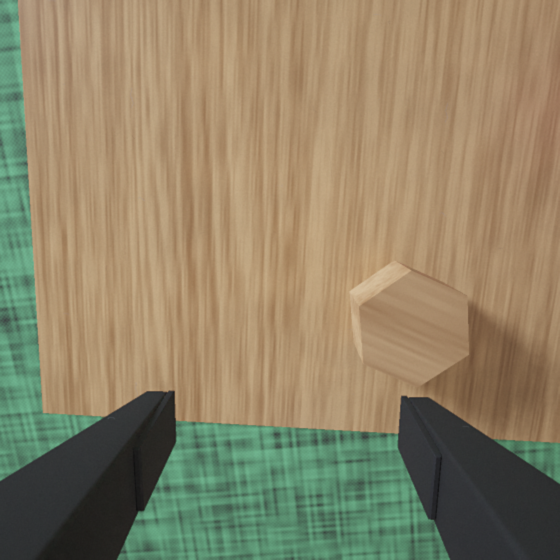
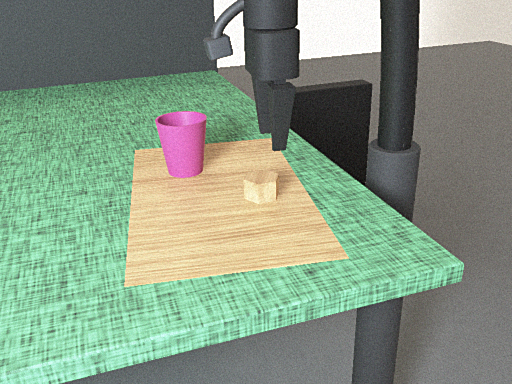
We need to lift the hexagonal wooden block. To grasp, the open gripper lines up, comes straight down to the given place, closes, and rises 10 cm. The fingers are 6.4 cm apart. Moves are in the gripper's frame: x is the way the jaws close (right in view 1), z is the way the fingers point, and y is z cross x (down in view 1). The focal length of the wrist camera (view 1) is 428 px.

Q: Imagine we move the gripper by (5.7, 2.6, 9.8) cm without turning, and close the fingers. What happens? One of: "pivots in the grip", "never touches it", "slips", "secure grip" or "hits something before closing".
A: slips
